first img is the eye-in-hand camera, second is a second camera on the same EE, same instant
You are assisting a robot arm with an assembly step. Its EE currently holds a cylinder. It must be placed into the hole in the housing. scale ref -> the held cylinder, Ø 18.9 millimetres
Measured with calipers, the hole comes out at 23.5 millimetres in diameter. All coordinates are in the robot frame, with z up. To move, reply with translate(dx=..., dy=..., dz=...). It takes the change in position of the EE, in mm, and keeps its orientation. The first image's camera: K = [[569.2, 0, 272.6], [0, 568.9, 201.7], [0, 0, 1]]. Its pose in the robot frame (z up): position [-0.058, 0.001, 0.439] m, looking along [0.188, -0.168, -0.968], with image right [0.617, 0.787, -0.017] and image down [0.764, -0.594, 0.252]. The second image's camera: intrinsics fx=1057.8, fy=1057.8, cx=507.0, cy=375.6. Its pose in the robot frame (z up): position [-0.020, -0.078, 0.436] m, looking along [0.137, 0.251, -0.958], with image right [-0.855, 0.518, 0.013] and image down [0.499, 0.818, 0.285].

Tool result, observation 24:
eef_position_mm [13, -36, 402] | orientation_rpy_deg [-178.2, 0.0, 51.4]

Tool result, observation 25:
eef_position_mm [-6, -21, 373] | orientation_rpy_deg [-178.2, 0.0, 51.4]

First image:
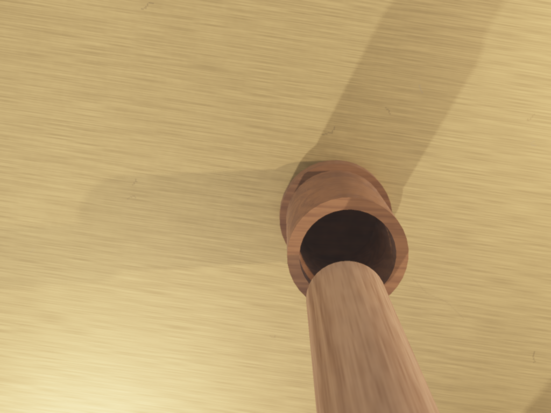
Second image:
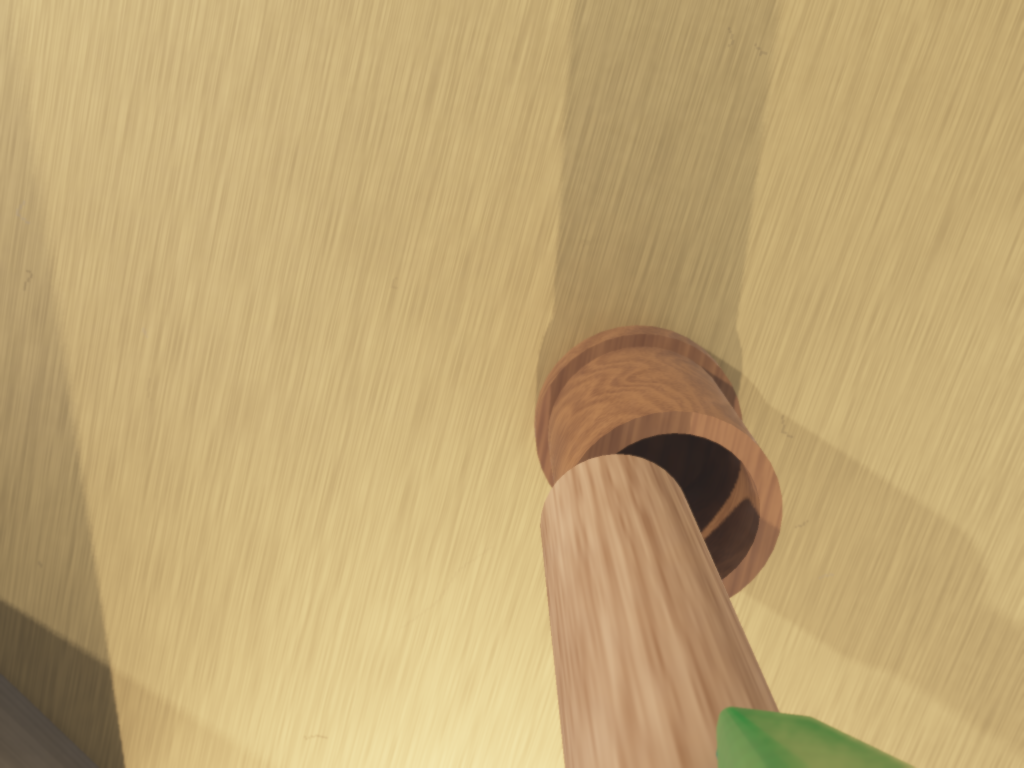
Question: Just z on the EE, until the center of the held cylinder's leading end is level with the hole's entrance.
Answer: translate(dx=0, dy=0, dz=-6)
